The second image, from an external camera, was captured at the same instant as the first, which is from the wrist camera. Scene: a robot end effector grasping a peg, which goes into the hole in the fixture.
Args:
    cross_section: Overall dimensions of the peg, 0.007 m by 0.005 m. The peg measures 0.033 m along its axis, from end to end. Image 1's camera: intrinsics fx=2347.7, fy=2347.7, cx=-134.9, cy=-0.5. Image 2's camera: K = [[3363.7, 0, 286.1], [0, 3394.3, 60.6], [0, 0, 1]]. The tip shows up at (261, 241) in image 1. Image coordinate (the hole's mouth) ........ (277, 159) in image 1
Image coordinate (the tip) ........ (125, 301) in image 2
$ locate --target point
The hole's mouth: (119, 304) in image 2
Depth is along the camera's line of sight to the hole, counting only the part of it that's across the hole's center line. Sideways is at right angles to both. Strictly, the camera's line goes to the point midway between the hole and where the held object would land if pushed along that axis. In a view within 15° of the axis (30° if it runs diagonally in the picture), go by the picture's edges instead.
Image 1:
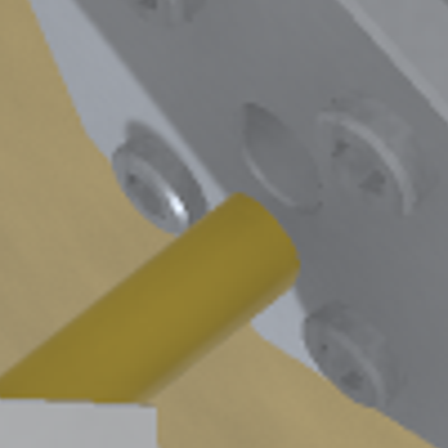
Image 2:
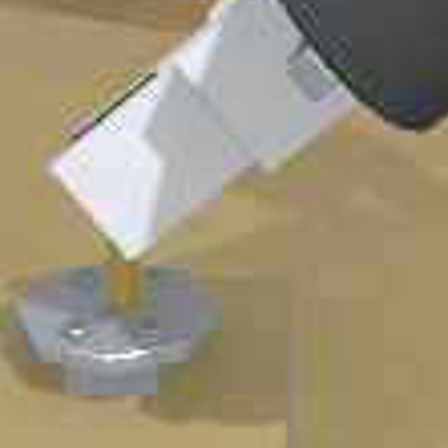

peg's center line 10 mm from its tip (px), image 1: (112, 359)
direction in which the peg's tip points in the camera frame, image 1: [0.78, -0.55, 0.28]
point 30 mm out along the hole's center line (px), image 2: (115, 166)
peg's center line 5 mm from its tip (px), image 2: (123, 278)
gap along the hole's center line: 2.5 mm
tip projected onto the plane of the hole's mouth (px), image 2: (126, 312)
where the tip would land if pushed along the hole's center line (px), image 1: (296, 210)
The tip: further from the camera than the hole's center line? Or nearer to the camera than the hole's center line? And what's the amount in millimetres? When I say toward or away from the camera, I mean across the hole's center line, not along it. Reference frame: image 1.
2.7 mm further
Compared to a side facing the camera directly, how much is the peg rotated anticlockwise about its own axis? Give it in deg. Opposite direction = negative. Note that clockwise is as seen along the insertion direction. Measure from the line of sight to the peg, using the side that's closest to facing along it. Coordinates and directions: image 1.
13
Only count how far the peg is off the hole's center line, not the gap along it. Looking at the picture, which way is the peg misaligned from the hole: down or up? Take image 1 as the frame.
Down
